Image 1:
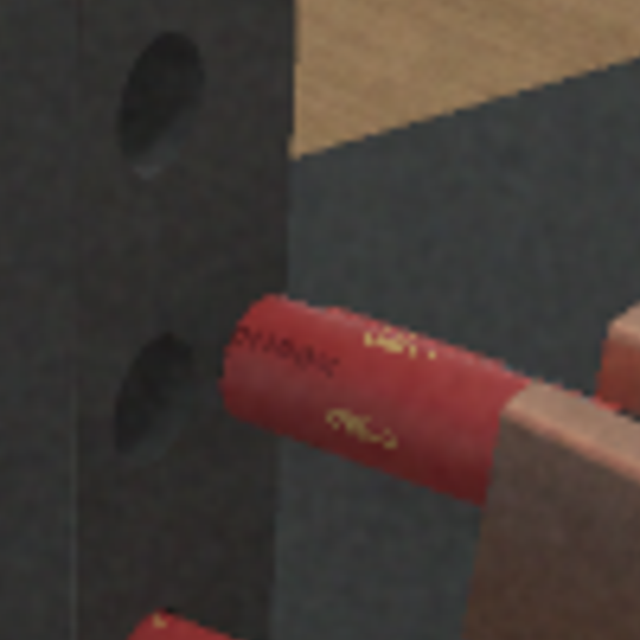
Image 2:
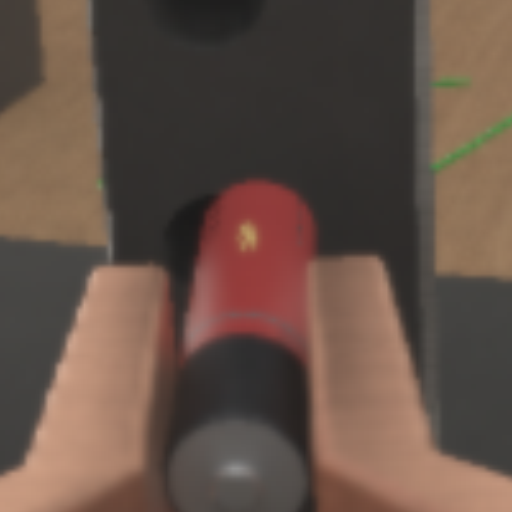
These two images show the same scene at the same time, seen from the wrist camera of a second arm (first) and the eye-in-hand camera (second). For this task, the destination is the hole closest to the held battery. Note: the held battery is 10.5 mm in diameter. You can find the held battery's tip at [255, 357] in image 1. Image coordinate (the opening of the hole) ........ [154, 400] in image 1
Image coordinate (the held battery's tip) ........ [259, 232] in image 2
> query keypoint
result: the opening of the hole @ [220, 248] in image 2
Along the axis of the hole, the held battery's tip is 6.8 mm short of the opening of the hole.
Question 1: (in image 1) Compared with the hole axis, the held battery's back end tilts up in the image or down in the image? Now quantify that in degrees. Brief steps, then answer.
Tip at [255, 357]
20 mm back along its center line: [470, 430]
If it were straight, that would be at [472, 428]
The difference has a component of 2.7 px down in the image
At about 13.02 px/mm, that's 2.7 / 13.02 = 0.2 mm
Its back end leans asin(0.2 / 20) = 1° that way, so its tip points up in the image
Answer: down, 1 degree
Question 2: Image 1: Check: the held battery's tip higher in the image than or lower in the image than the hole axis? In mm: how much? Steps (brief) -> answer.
Tip at [255, 357], hole at [154, 400]
Gap along the axis ≈ 6.8 mm
Pushed straight in, it lands at [185, 334]
Its miss has a component of 73.2 px up in the image
Scale that way ≈ 12.25 px/mm
Offset = 73.2 / 12.25 = 6.0 mm
Answer: higher, 6.0 mm
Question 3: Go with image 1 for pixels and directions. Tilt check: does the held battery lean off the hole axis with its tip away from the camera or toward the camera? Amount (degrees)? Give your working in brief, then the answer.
Tip at [255, 357]
20 mm back along its center line: [470, 430]
If it were straight, that would be at [472, 428]
The difference has a component of 1.7 px toward the camera
At about 5.45 px/mm, that's 1.7 / 5.45 = 0.3 mm
Its back end leans asin(0.3 / 20) = 1° that way, so its tip points away from the camera
Answer: away, 1 degree
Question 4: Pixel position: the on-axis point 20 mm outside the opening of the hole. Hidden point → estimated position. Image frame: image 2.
[211, 339]
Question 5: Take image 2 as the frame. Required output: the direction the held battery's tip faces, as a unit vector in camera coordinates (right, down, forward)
[-0.10, -0.26, 0.96]
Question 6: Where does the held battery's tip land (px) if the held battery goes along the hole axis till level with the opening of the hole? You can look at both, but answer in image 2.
[260, 205]
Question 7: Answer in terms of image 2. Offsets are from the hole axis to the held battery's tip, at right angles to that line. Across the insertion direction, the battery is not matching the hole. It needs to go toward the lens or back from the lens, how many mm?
Back from the lens, 4.9 mm.
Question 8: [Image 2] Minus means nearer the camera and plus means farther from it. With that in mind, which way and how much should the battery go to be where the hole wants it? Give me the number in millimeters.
+4.9 mm
